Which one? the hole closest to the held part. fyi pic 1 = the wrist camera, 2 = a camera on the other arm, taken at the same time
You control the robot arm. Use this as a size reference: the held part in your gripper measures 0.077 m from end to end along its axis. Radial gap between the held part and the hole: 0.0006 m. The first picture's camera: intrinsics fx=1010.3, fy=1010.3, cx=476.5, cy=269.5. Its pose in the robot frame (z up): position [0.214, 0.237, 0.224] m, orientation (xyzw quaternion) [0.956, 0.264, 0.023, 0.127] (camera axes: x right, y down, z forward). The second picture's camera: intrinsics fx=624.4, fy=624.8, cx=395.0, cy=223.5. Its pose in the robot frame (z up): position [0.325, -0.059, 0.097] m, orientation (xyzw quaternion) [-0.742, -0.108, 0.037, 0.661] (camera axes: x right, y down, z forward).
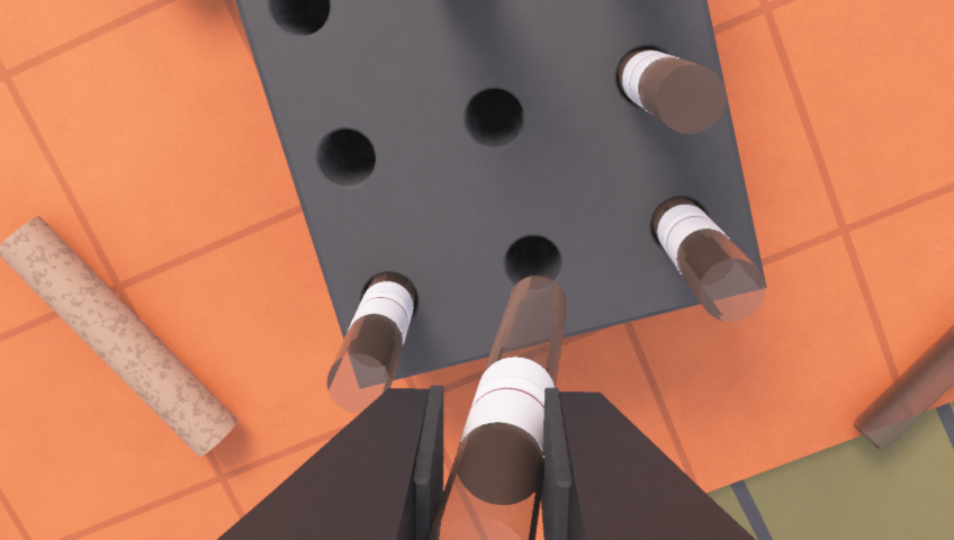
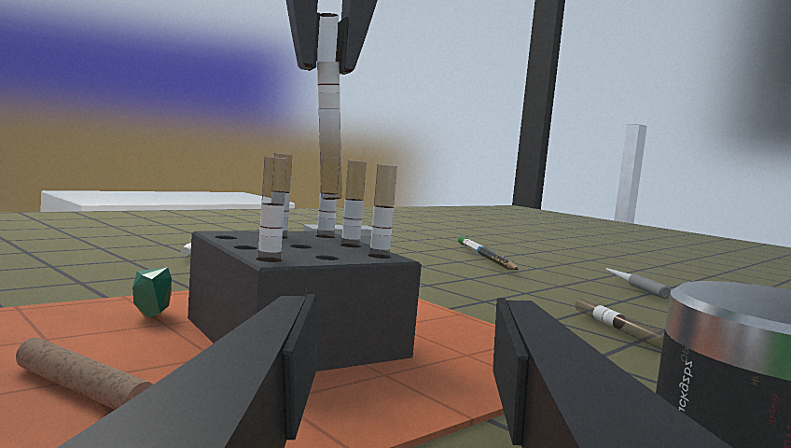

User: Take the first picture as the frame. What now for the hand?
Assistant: Swing the held part's rear end 6 deg to the right, pivoting on its tip. Then slide it straight in.

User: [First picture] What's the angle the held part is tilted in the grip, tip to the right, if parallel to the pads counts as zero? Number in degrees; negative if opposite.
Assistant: 6

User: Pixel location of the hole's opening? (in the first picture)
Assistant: (533, 263)

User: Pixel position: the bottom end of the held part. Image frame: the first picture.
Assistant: (538, 302)

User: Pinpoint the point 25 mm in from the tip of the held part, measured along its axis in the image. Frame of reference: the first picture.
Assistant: (525, 355)

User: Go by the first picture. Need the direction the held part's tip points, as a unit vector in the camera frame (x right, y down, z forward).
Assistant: [0.13, -0.26, 0.96]

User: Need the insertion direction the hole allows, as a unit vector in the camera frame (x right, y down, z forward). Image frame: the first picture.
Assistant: [0.02, -0.26, 0.97]

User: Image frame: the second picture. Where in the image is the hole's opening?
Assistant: (327, 257)

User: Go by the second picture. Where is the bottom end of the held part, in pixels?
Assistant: (331, 198)

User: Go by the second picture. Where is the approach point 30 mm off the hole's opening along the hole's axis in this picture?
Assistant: (332, 190)

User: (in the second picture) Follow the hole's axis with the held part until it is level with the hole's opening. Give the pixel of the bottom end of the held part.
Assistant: (327, 257)

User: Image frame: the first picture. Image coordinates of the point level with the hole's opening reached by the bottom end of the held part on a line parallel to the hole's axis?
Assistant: (532, 261)
